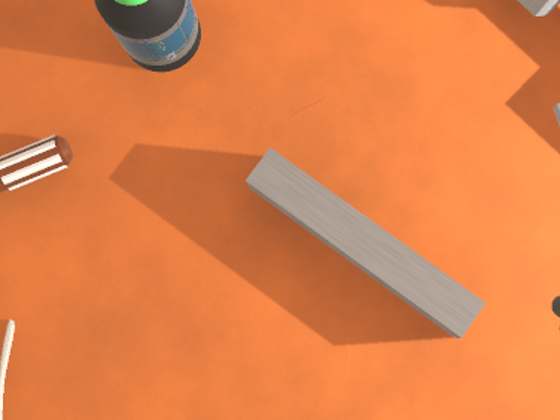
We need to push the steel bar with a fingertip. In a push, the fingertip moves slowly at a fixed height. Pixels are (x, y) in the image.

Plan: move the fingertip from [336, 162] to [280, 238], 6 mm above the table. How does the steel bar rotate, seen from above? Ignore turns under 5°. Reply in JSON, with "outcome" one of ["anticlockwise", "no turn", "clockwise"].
{"outcome": "anticlockwise"}
